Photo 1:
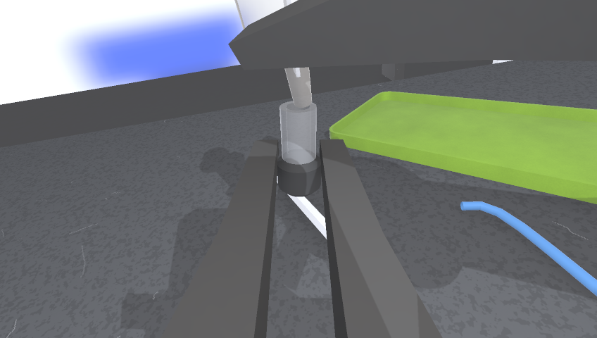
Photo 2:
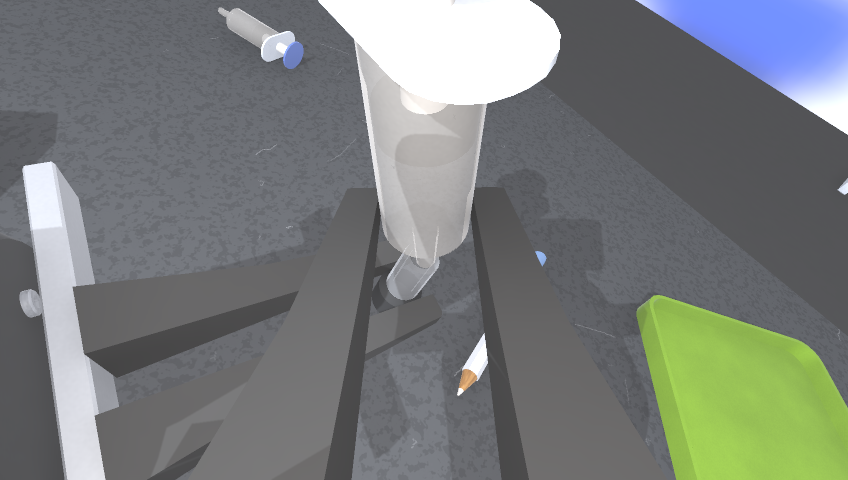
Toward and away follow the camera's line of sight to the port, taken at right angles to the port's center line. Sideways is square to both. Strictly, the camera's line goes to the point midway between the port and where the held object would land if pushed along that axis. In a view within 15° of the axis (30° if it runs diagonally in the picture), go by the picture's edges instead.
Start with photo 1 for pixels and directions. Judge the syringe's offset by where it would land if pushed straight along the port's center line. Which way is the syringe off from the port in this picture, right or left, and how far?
Right, 1.2 mm

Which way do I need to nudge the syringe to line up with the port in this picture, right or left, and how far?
Left, 1.2 mm

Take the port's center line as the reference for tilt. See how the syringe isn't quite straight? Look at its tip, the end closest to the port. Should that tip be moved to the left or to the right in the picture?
Left

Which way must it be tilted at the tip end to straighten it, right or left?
left

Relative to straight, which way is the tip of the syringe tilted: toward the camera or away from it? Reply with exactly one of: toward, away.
away

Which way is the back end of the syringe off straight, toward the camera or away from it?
Toward the camera, by 21°.

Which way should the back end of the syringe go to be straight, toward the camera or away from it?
Away from the camera, by 21°.
